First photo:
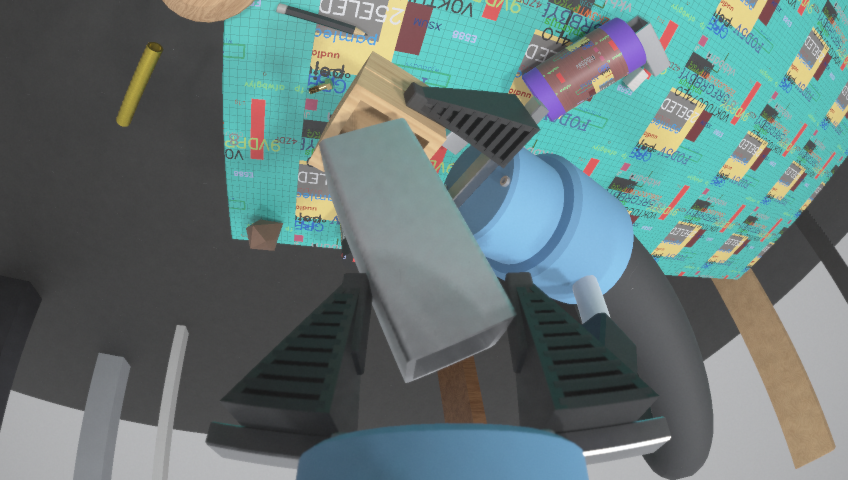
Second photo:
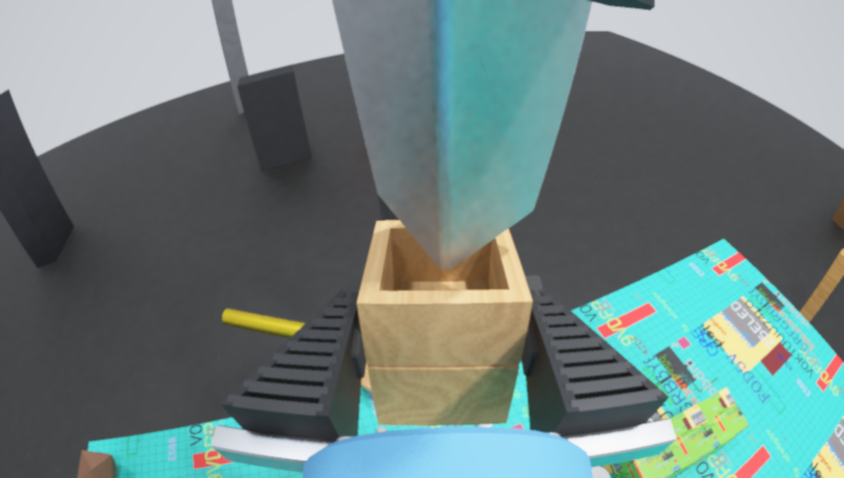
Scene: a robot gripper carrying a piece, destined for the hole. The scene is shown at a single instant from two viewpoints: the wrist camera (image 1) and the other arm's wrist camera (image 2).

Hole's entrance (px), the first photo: [374, 150]
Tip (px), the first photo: [365, 158]
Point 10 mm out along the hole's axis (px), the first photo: [371, 163]
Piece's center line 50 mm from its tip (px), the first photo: [422, 280]
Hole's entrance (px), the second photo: [443, 255]
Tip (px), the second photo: [455, 197]
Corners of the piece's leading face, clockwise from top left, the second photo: [374, 189], [463, 137], [537, 207], [444, 274]
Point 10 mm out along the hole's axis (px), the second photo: [443, 221]
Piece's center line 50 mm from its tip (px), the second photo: [458, 21]
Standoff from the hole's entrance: 15 mm
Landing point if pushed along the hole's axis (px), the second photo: [454, 247]
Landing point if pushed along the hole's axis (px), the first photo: [370, 140]
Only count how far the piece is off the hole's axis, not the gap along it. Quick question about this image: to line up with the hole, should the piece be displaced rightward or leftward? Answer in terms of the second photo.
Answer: It should be displaced leftward.
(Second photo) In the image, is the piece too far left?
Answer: No
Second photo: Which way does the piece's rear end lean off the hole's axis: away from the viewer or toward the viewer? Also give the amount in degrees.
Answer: Toward, 31°
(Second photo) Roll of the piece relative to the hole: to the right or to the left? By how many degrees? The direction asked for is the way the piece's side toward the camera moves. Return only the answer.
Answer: Right, 36°
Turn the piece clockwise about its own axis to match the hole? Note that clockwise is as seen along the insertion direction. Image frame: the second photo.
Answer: Yes
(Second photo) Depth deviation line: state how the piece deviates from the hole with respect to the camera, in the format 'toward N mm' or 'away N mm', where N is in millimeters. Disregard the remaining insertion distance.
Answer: away 4 mm
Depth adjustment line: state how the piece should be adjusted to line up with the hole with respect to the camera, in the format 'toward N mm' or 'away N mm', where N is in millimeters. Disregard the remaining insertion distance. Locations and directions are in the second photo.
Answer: toward 4 mm
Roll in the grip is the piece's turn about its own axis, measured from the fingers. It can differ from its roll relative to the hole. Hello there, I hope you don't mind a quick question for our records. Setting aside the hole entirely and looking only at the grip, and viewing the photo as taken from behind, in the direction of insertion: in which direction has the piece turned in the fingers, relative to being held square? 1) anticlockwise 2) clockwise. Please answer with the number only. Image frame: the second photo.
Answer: 2
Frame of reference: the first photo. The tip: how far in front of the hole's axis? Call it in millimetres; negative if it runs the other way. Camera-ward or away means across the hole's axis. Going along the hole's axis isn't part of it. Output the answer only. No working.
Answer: 4
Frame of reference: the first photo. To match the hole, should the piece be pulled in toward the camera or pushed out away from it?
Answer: Pushed out
